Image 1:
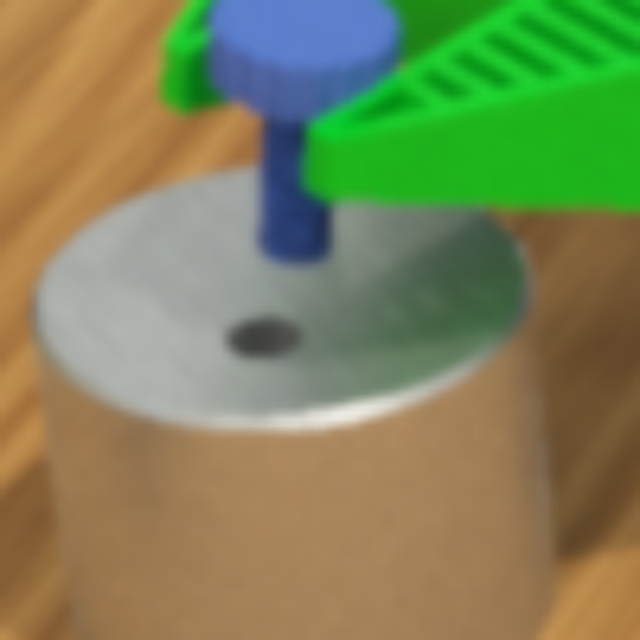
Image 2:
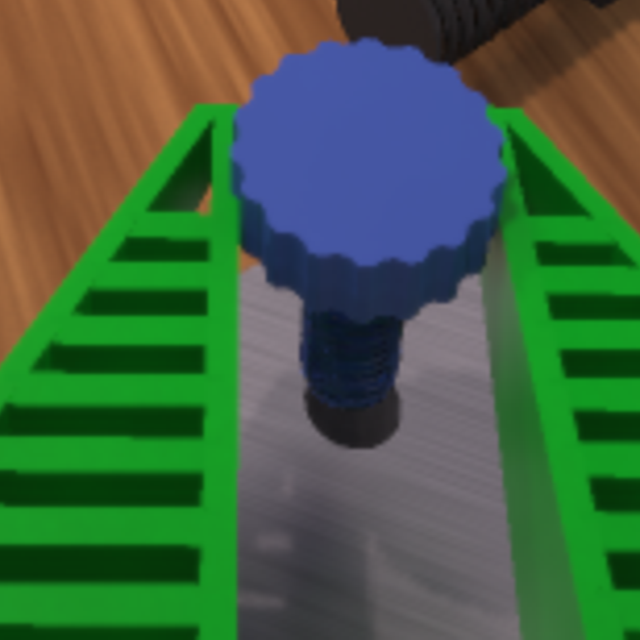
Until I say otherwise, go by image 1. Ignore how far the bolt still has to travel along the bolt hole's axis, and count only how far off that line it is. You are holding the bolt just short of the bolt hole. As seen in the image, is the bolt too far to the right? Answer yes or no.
Yes

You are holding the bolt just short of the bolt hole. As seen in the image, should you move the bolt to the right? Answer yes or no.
No

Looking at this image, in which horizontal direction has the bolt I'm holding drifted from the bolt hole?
To the right.

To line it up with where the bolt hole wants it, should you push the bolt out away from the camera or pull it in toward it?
Pull in

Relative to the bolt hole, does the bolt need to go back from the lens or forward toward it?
Forward toward the lens, 0.8 mm.

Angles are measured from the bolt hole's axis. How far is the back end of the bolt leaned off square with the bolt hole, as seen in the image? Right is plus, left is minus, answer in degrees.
7°

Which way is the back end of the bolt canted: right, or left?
It's canted right.
